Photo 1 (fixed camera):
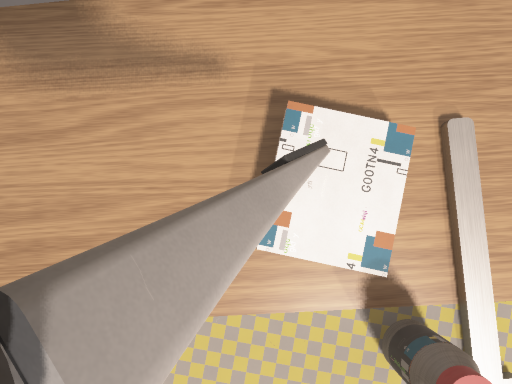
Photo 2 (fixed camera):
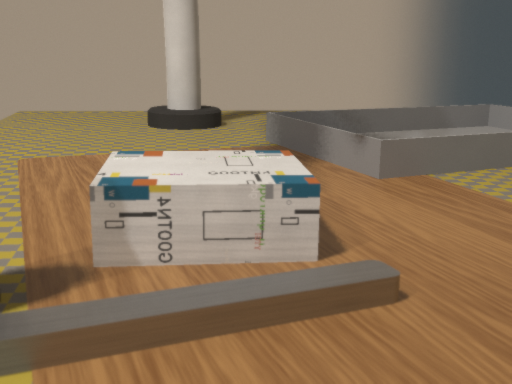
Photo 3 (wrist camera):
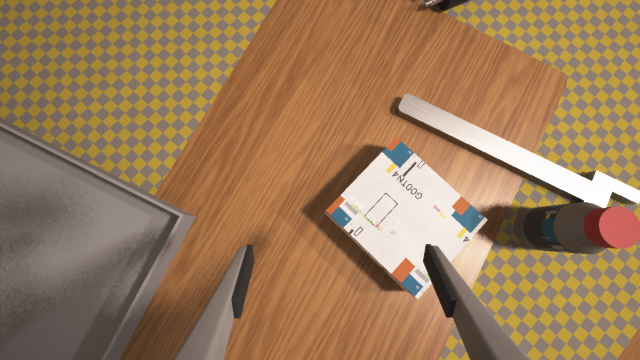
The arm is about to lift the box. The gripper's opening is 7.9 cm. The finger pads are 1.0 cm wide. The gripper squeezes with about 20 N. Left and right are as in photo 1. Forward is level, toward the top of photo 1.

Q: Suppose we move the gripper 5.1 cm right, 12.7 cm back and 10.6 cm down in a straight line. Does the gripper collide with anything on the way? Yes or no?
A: No
